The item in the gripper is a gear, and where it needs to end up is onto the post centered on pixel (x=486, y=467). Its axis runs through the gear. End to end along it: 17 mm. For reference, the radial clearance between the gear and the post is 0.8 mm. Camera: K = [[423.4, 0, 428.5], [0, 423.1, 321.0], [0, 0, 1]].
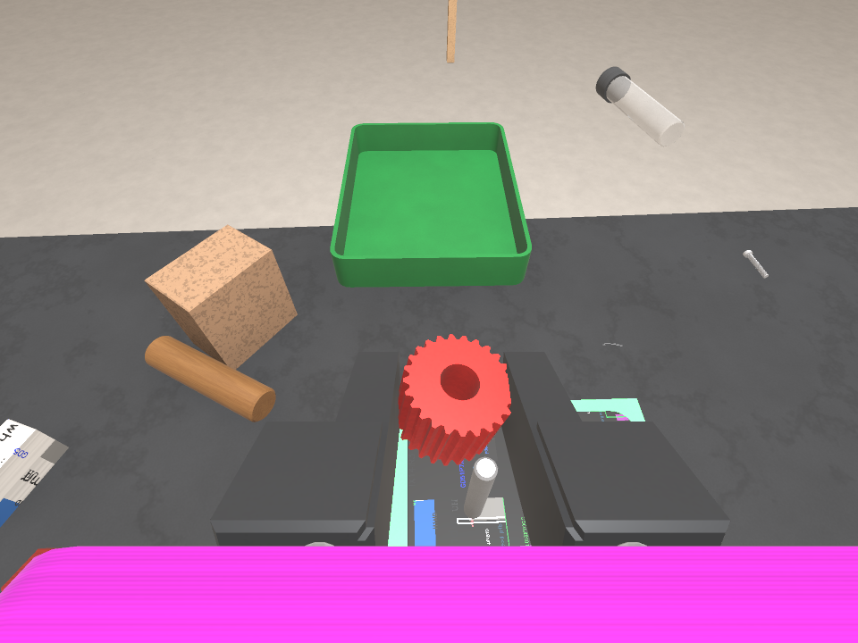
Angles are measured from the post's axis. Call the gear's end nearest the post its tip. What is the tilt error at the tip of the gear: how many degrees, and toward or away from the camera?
2° toward the camera
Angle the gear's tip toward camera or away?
away
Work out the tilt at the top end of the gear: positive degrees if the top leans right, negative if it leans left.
+9°
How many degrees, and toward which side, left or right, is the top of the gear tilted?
9 degrees, right
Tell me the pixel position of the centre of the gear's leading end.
[444, 415]
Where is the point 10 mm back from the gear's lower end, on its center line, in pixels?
[453, 396]
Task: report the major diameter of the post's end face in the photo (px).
20
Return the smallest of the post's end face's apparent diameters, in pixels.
18
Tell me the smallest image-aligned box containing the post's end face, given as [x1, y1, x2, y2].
[476, 458, 495, 477]
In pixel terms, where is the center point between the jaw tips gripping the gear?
[450, 382]
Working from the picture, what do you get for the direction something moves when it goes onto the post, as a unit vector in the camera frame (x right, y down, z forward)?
[0.00, 0.61, 0.80]
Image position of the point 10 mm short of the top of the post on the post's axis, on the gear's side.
[489, 455]
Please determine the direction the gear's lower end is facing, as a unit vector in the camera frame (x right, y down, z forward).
[-0.17, 0.60, 0.78]
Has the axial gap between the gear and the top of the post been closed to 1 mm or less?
no
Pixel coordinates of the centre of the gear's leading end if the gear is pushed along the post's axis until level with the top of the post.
[441, 459]
